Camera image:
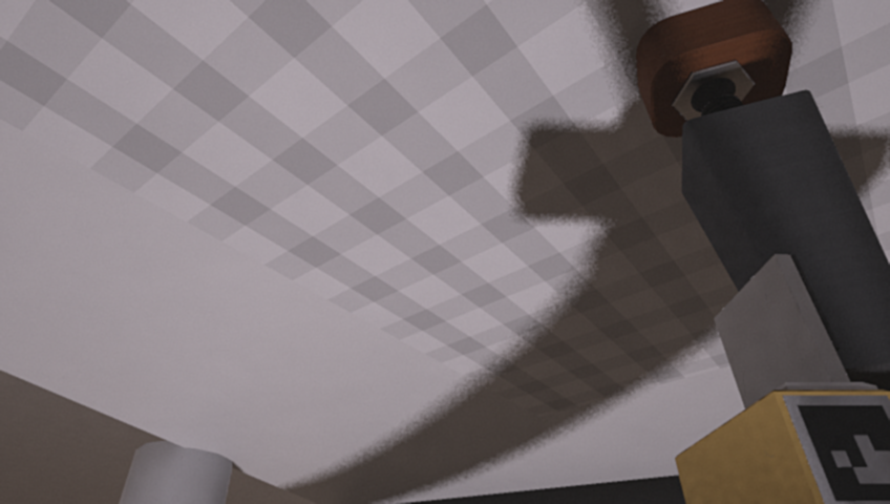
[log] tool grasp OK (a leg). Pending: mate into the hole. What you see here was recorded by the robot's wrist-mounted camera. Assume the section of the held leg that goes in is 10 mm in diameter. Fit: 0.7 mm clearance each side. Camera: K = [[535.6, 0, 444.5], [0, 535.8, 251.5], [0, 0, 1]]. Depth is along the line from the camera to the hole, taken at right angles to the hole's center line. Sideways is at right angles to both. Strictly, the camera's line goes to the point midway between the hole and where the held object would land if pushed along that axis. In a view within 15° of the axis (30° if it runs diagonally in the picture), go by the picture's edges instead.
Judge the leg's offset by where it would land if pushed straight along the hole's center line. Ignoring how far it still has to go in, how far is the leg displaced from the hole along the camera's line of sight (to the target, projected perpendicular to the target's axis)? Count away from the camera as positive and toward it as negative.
-0.7 mm
